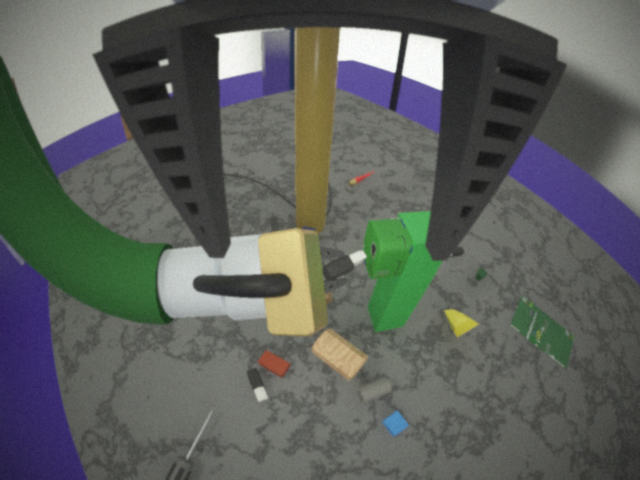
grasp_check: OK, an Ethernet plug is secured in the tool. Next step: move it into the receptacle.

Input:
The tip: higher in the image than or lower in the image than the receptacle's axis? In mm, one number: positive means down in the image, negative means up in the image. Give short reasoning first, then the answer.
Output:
Tip at [362, 256], receptacle at [373, 250]
Gap along the axis ≈ 10.4 mm
Pushed straight in, it lands at [373, 255]
Its miss has a component of 5.0 px down in the image
Scale that way ≈ 1.1 px/mm
Offset = 5.0 / 1.1 = 4.5 mm
Final answer: +4.5
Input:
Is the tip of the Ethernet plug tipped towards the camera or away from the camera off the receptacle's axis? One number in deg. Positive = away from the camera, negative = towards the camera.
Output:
+15
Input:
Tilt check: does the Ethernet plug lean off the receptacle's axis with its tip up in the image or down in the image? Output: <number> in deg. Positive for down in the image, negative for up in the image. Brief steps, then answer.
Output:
Tip at [362, 256]
30 mm back along its center line: [335, 269]
If it were straight, that would be at [330, 260]
The difference has a component of 9.7 px down in the image
At about 1.14 px/mm, that's 9.7 / 1.14 = 8.5 mm
Its tail end leans asin(8.5 / 30) = 16° that way, so its tip points up in the image
Final answer: -16
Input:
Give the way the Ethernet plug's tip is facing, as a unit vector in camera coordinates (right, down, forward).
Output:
[0.85, -0.35, 0.40]
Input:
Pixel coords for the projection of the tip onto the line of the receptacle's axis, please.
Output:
[362, 251]
